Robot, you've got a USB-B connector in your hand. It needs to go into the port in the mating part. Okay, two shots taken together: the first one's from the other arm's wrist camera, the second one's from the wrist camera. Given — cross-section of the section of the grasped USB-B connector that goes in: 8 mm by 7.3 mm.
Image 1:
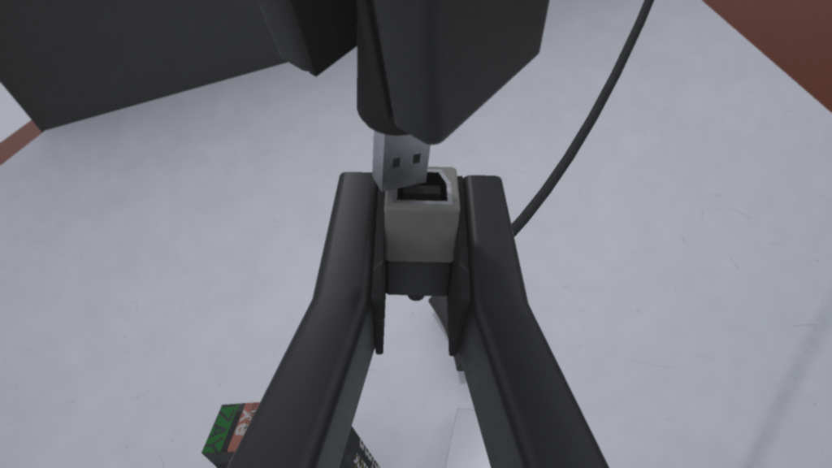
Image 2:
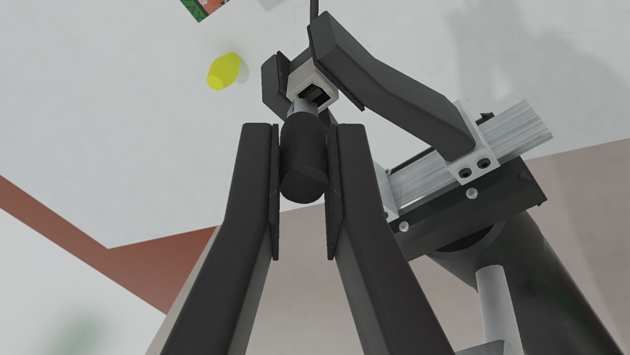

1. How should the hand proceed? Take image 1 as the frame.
Swing the USB-B connector's tail end 3° left, pivoting on its tip. Turn it 24° clockwise, as seen from its tail end. Shift the USB-B connector 4.6 mm right. Then slide it straight in.
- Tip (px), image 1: (395, 174)
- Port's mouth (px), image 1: (422, 185)
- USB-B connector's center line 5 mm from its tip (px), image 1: (397, 151)
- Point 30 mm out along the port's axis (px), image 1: (432, 11)
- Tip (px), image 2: (301, 109)
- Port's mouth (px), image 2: (312, 97)
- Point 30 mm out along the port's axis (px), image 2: (312, 157)
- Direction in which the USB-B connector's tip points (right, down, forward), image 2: [-0.03, -0.64, 0.77]
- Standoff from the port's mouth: 2.2 mm
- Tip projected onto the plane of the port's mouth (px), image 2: (301, 105)
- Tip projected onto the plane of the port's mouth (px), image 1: (395, 185)
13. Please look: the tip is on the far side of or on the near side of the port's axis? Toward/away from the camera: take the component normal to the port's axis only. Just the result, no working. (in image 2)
Far side
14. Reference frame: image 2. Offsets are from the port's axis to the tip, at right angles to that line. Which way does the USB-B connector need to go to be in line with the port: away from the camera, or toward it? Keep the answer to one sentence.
It needs to go toward the camera.
